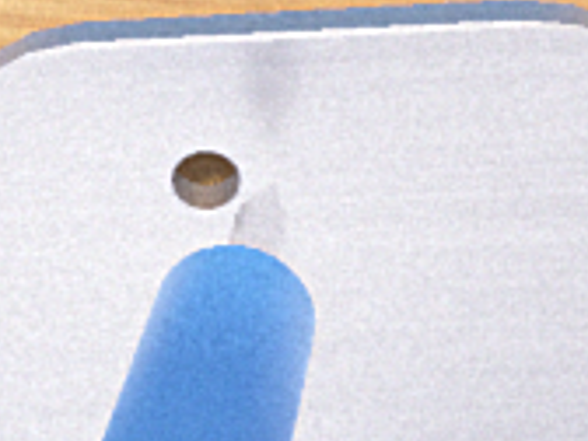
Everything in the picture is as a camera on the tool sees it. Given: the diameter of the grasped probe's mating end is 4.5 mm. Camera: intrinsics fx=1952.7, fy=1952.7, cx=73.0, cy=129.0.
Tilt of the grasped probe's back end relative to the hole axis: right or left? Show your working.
Leading end at (272, 187)
30 mm back along its center line: (222, 360)
If it were straight, that would be at (280, 391)
The difference has a component of 58.2 px left
At about 13.91 px/mm, that's 58.2 / 13.91 = 4.2 mm
Its back end leans asin(4.2 / 30) = 8° that way, so its leading end points right
So: Left

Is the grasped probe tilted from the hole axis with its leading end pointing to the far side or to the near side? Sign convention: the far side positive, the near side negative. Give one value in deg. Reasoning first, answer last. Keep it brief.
Leading end at (272, 187)
30 mm back along its center line: (222, 360)
If it were straight, that would be at (280, 391)
The difference has a component of 27.5 px to the near side
At about 11.47 px/mm, that's 27.5 / 11.47 = 2.4 mm
Its back end leans asin(2.4 / 30) = 5° that way, so its leading end points to the far side
So: 5

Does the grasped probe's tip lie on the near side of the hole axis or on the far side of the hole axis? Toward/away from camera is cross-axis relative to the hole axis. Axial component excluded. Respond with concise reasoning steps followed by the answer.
Leading end at (272, 187), hole at (205, 182)
Gap along the axis ≈ 3.5 mm
Pushed straight in, it lands at (271, 168)
Its miss has a component of 14.0 px to the near side
Scale that way ≈ 9.98 px/mm
Offset = 14.0 / 9.98 = 1.4 mm
So: Near side

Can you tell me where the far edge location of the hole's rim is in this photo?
(206, 211)

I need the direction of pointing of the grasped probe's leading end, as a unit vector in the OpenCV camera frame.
[0.21, -0.39, 0.90]

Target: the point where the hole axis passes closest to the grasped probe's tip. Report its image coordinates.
(205, 202)
